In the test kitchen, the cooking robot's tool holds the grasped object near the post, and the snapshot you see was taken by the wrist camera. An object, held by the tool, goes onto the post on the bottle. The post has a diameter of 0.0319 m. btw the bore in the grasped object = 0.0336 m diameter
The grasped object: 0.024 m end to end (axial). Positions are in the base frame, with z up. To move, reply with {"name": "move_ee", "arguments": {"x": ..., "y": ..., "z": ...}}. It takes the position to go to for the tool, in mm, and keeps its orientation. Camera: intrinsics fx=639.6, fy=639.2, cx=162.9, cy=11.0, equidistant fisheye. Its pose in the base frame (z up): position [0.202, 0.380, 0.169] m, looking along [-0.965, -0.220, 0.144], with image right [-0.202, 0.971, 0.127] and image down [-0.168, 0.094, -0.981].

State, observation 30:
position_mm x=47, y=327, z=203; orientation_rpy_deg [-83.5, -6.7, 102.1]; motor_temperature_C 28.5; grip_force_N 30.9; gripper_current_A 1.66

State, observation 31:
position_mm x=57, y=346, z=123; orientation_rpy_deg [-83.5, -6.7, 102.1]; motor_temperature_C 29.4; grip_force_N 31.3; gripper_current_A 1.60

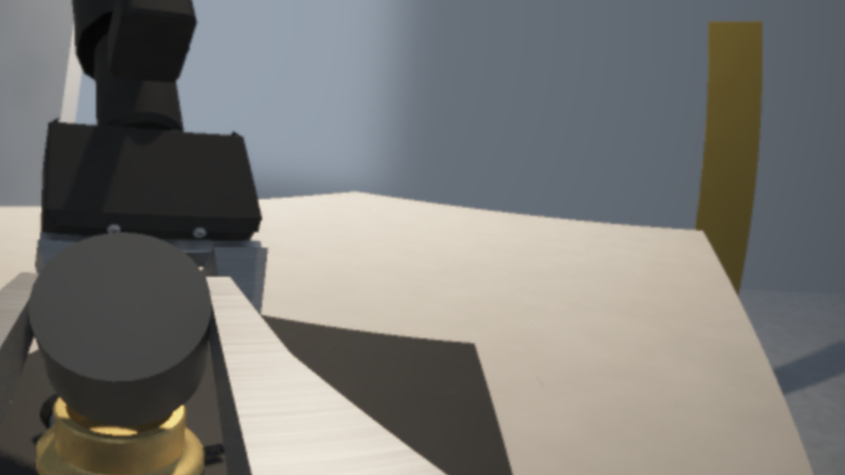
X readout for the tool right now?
57 mm

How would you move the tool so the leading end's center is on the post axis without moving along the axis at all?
{"name": "move_ee", "arguments": {"x": 57, "y": 345, "z": 123}}

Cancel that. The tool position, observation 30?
x=47, y=327, z=203
